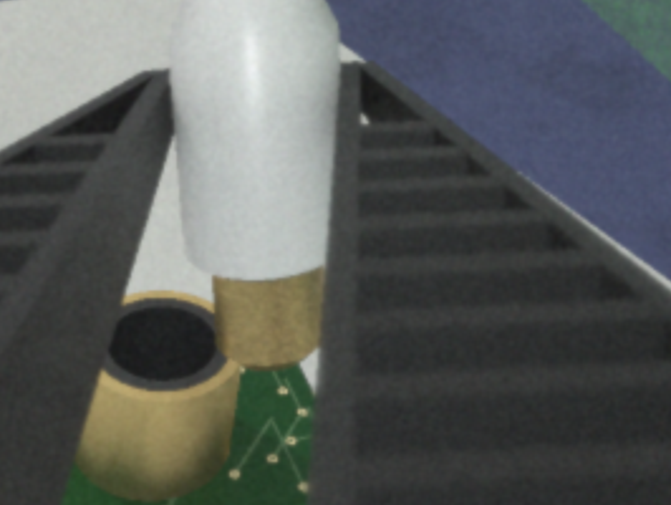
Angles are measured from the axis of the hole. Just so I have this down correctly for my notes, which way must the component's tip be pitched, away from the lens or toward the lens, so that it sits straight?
Away
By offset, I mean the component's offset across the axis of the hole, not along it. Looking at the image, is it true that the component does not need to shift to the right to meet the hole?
Yes
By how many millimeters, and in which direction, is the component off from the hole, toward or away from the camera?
5.0 mm toward the camera
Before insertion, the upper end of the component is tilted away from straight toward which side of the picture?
Left
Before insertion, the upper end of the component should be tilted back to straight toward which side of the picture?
Right
